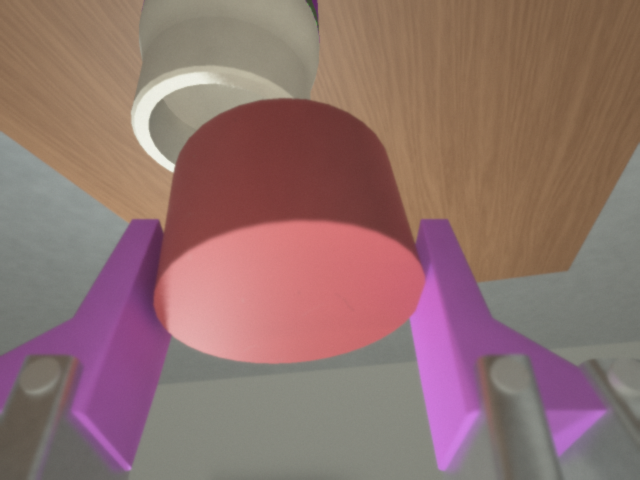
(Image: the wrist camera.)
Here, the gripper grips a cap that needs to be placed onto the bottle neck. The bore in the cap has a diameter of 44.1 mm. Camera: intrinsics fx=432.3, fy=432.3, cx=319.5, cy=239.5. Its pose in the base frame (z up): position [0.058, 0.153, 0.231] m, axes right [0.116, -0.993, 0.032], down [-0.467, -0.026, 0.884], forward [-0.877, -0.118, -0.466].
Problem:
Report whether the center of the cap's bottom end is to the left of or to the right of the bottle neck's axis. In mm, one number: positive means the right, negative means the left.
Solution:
14.4

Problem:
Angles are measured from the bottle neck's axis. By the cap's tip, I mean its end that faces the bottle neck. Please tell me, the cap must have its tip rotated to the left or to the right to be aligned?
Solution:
To the right.

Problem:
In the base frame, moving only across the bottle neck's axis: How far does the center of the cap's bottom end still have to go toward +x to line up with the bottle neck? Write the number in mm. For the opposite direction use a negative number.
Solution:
-2.1

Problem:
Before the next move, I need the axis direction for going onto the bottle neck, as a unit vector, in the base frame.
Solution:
[0.00, 0.00, -1.00]

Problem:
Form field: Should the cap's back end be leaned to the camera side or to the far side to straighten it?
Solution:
The back end should be leaned 11° to the far side.

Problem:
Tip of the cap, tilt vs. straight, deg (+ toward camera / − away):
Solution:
-11°

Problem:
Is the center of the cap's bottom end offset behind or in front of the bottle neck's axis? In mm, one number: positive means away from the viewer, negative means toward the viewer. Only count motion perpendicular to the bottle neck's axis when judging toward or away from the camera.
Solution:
-2.8

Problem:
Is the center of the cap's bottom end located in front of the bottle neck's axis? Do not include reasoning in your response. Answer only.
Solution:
Yes

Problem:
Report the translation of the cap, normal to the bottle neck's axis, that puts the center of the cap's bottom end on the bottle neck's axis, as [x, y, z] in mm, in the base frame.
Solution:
[-2.1, 14.6, 0.0]
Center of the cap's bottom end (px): (285, 191)
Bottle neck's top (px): (224, 139)
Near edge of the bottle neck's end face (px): (221, 72)
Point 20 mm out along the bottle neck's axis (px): (218, 210)
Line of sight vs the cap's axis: 45°
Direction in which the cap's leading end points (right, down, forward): [-0.10, -0.78, 0.62]
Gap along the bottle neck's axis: 15.6 mm
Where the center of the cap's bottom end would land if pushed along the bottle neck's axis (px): (285, 137)
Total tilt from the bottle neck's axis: 12°
